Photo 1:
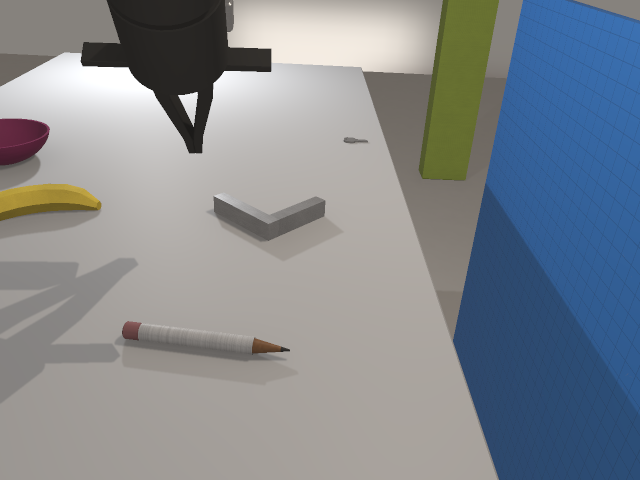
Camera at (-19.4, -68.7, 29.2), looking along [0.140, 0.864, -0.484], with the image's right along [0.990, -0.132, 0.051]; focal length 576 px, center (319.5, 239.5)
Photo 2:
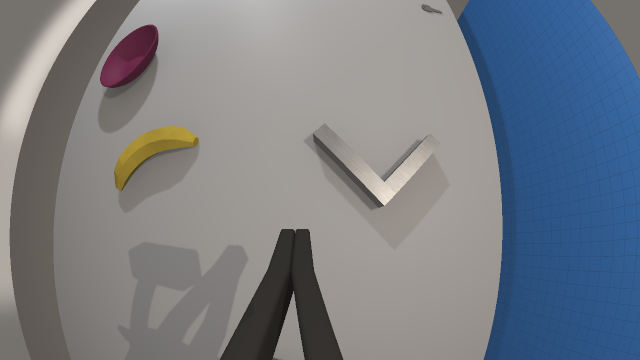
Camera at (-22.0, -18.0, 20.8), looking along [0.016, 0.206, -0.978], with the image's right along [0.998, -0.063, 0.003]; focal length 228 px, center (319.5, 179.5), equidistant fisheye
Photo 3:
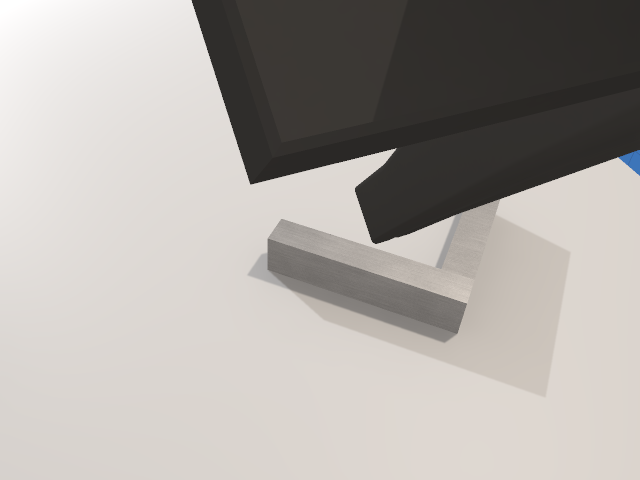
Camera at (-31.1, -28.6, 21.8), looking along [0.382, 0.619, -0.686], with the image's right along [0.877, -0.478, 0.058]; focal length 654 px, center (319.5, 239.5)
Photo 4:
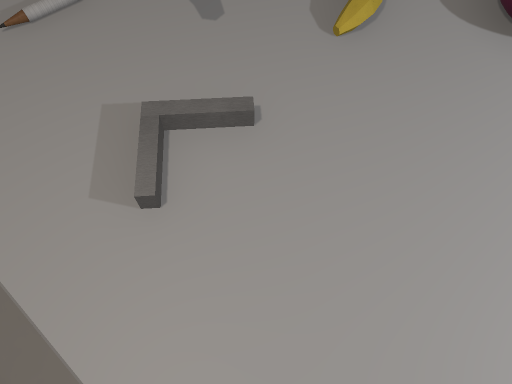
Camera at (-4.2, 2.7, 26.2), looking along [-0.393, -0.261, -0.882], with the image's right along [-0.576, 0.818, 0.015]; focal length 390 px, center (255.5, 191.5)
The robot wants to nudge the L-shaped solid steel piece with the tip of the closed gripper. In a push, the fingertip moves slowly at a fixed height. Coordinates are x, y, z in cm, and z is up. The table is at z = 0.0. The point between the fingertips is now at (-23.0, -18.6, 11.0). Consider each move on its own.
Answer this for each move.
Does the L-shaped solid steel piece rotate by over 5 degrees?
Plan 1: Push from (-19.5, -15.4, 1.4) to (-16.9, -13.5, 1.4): No
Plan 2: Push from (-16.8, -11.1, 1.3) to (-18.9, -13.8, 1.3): Yes
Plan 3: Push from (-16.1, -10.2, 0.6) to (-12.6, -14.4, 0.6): Yes
